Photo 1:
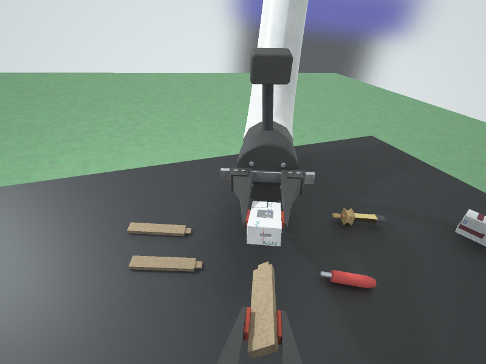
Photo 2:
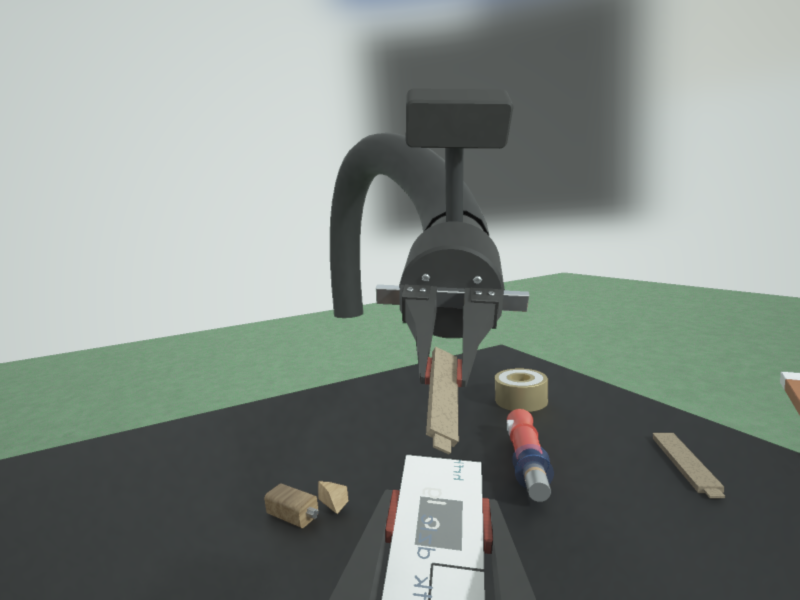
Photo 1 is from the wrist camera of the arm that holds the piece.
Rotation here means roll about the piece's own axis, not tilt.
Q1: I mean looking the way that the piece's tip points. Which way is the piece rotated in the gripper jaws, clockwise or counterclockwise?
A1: counterclockwise

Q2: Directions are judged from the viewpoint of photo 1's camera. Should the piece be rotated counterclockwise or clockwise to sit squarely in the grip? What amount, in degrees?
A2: 27 degrees clockwise

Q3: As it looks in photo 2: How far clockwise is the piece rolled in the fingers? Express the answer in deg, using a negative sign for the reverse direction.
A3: 27

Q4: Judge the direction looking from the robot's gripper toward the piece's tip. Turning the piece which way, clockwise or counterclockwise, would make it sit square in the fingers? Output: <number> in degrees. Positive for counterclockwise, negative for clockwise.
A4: -27
